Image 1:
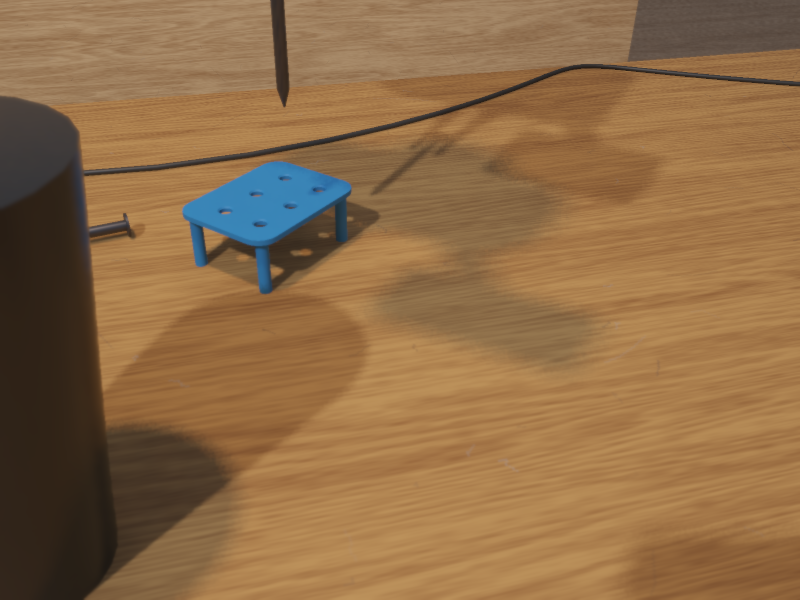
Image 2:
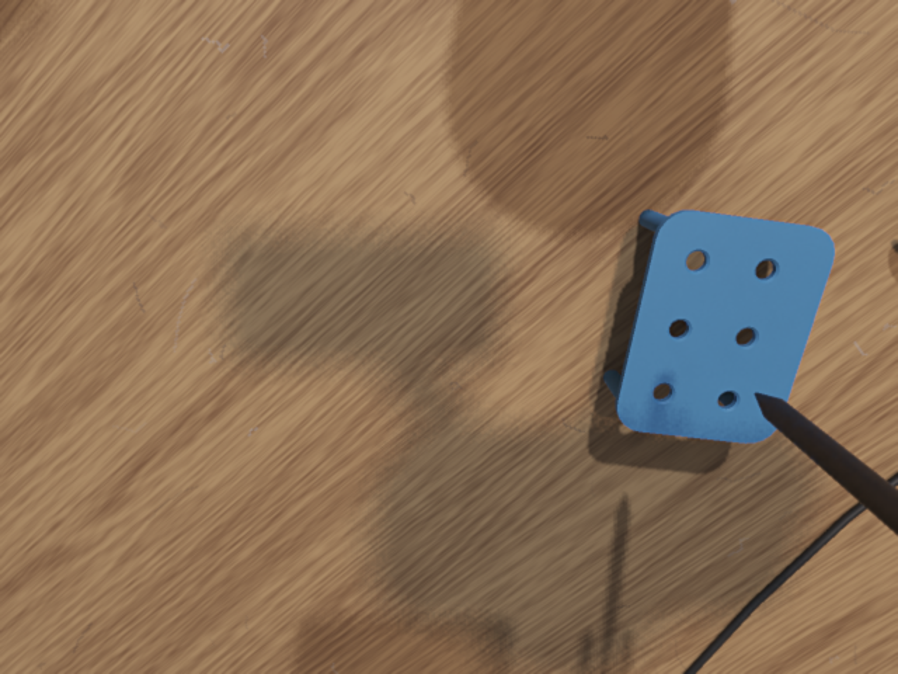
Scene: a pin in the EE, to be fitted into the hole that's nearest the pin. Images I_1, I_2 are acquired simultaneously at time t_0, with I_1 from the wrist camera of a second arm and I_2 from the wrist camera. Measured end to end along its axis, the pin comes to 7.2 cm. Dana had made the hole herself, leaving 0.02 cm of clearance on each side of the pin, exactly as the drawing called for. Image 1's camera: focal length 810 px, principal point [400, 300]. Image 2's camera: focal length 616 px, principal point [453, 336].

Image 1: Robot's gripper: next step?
It's lined up and straight, so push it straight in.

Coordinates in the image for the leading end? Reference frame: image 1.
[284, 107]

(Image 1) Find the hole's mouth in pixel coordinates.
[290, 205]

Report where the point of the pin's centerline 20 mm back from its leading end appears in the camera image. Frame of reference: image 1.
[280, 52]

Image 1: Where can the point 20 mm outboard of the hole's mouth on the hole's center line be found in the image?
[287, 158]

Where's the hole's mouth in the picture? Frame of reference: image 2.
[679, 330]

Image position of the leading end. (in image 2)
[755, 393]

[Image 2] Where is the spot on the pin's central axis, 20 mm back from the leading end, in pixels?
[815, 443]

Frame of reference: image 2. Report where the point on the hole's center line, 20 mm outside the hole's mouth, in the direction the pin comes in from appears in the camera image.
[712, 357]

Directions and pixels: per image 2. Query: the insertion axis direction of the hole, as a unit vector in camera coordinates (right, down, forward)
[-0.02, -0.32, 0.95]

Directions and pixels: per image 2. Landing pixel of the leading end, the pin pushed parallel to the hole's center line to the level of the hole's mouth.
[679, 330]

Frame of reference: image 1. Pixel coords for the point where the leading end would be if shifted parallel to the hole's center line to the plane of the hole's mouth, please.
[290, 205]

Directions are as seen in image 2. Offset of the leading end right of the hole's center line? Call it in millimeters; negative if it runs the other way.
0.0
